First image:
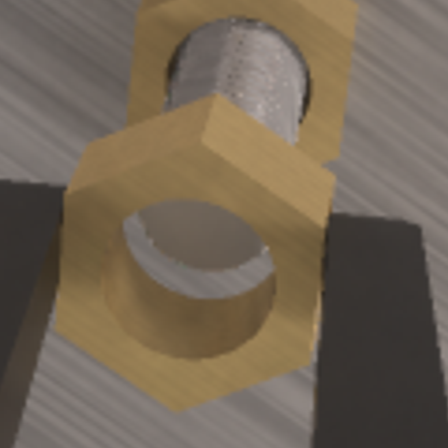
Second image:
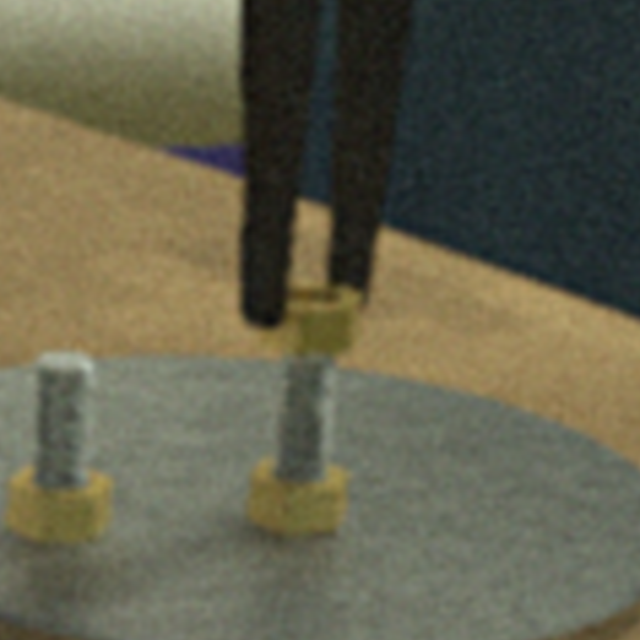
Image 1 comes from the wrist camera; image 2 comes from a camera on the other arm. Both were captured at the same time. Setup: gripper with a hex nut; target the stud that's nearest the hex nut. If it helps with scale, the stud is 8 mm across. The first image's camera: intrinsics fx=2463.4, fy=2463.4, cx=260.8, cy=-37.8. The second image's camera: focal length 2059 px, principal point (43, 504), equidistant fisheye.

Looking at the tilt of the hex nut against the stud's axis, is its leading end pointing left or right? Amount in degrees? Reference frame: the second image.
Right, 1 degree
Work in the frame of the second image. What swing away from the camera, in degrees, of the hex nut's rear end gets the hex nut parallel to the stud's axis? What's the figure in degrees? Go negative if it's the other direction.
1
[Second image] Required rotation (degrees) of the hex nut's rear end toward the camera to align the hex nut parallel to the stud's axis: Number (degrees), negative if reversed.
-1
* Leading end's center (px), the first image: (205, 222)
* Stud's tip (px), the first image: (209, 207)
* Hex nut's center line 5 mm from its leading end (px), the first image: (192, 264)
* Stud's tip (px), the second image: (308, 355)
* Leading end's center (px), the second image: (309, 343)
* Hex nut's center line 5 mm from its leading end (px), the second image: (311, 308)
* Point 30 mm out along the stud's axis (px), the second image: (322, 143)
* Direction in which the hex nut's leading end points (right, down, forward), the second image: [-0.01, 0.93, 0.36]
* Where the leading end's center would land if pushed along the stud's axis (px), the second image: (308, 355)
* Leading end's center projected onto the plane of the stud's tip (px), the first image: (209, 207)
